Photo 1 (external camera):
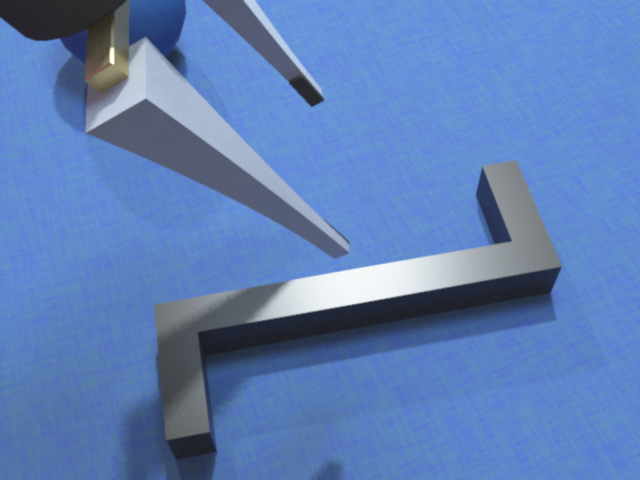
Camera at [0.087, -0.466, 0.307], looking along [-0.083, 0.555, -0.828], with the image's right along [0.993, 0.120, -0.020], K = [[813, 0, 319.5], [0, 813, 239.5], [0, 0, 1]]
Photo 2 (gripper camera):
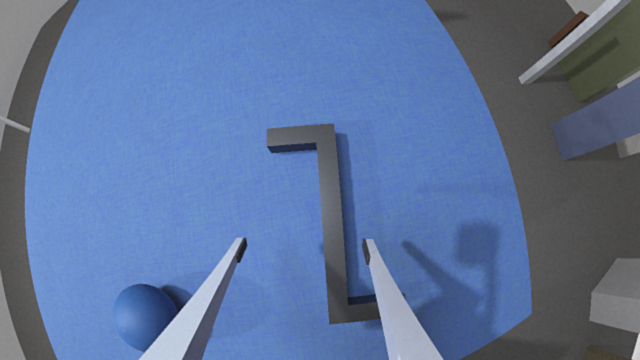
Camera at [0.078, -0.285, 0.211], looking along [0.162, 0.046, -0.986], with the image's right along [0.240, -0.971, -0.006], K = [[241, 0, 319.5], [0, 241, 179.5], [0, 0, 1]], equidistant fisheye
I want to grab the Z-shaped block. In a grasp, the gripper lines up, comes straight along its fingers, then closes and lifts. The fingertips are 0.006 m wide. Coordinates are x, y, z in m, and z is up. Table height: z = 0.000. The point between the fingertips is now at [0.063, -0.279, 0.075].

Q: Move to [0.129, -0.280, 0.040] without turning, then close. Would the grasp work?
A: No

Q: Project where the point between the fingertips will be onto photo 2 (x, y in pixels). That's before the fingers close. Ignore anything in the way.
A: [331, 150]

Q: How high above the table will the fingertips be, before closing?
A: 0.040 m
